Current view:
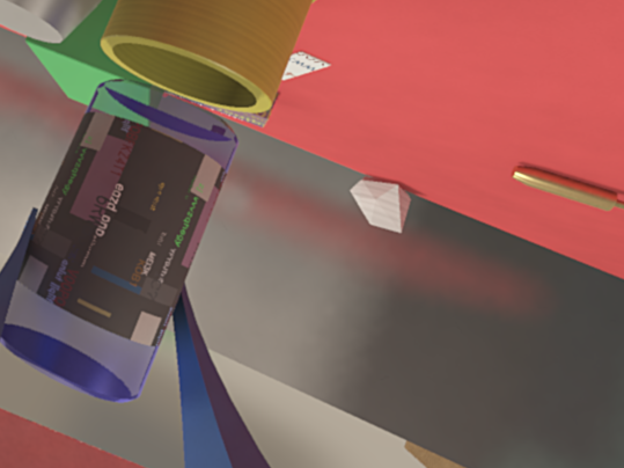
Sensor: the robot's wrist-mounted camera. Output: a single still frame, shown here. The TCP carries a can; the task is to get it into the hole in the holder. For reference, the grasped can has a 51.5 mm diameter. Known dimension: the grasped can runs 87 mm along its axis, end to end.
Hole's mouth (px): (181, 77)
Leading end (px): (167, 111)
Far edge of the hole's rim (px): (175, 91)
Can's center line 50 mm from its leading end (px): (109, 248)
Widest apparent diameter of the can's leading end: 140 px
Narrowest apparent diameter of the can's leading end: 35 px
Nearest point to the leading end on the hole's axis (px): (167, 112)
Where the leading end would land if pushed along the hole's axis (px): (181, 76)
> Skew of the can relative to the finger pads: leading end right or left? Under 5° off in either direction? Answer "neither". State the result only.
neither
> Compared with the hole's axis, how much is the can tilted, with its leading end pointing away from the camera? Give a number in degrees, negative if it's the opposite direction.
5.1
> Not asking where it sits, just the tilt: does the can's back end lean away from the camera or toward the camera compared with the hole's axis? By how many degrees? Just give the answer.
Toward, 5.1°
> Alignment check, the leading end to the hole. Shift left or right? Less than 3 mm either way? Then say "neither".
neither
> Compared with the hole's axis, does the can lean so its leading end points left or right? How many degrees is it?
Right, 0.7°
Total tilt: 5.1°
